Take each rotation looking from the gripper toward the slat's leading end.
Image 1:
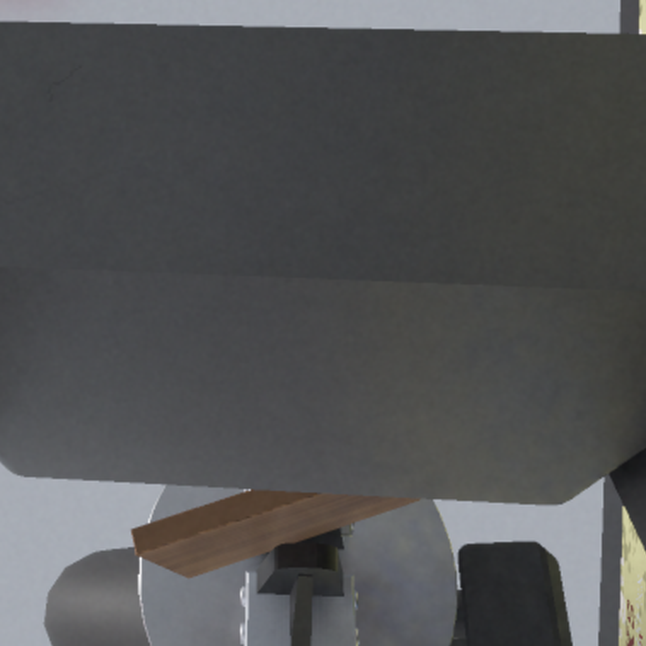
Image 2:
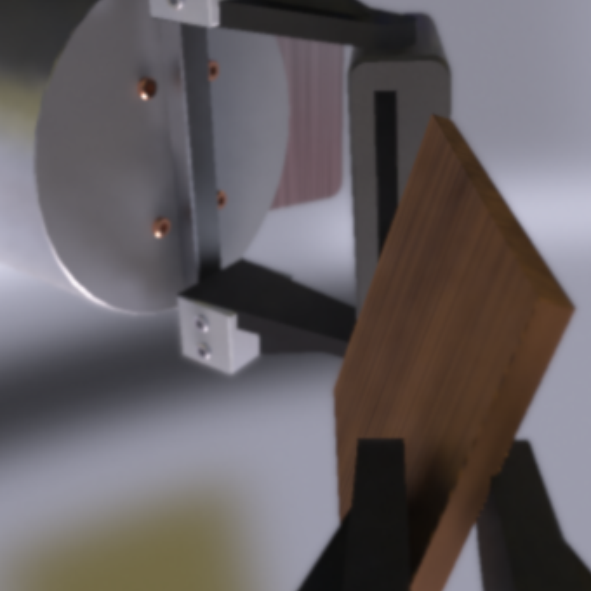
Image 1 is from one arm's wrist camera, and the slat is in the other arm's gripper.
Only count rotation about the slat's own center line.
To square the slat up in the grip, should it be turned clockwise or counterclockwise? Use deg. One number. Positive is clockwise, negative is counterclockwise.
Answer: -19
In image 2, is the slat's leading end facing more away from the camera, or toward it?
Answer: Away
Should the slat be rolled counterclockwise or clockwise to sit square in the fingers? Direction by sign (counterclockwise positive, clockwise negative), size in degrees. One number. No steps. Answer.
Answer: +19
